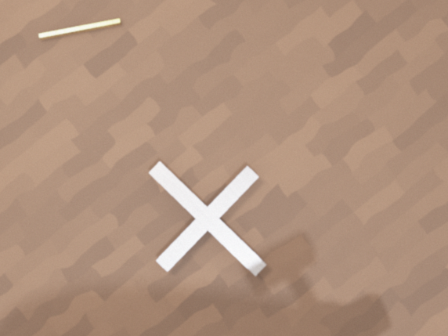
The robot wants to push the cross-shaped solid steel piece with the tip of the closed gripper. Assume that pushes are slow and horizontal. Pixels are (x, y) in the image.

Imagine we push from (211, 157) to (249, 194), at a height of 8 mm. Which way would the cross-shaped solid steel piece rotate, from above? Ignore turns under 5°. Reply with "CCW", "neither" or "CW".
CW
